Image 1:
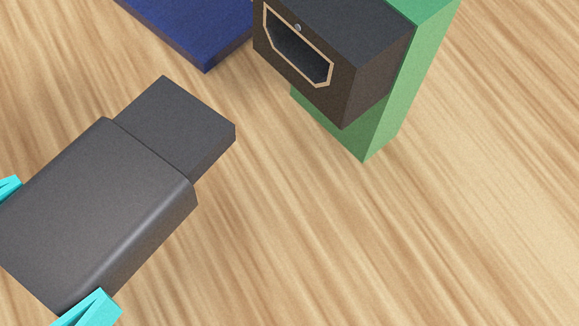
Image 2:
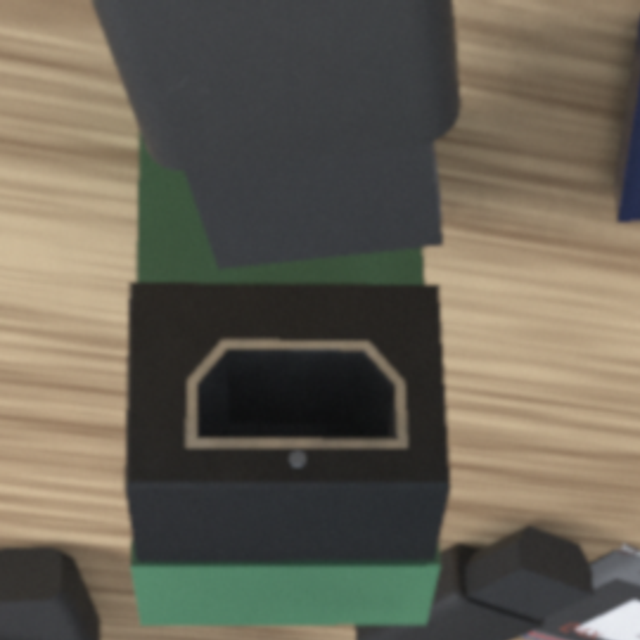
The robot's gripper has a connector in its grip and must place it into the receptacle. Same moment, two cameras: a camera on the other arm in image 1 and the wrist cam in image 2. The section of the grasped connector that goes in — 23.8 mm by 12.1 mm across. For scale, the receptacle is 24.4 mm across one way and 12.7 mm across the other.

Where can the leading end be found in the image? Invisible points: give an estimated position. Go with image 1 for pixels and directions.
(200, 112)

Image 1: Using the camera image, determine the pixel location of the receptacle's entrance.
(295, 50)

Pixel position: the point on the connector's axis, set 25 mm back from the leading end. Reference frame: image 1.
(130, 180)

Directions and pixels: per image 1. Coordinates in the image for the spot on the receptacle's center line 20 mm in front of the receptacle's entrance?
(238, 89)

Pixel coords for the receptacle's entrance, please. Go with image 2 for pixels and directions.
(296, 393)

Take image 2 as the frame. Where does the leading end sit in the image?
(328, 210)

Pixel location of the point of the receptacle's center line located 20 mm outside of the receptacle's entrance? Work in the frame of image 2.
(300, 297)

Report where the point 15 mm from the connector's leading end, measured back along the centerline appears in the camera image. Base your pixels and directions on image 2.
(306, 114)

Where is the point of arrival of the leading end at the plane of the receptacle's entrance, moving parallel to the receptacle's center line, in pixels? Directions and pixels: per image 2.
(319, 368)

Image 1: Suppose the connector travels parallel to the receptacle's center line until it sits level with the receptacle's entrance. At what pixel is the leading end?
(287, 52)

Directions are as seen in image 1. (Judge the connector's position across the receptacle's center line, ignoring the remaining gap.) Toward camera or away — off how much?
4.5 mm away from the camera.

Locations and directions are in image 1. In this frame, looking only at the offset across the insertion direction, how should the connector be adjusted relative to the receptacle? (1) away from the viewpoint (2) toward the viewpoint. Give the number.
2

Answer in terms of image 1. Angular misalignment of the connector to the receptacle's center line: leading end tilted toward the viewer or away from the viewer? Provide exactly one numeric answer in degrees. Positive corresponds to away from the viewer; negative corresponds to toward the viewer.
6

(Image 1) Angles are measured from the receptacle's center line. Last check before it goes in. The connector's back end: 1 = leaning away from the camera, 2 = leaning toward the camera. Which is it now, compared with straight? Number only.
2

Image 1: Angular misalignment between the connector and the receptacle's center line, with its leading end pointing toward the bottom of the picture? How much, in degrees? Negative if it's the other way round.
-9

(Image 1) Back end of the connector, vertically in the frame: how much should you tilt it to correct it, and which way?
9°, up

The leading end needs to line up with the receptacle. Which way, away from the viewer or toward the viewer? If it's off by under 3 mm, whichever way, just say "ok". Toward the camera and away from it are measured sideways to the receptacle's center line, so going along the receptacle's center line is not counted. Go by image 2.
Toward

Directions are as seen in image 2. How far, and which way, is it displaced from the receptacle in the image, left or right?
2.6 mm right
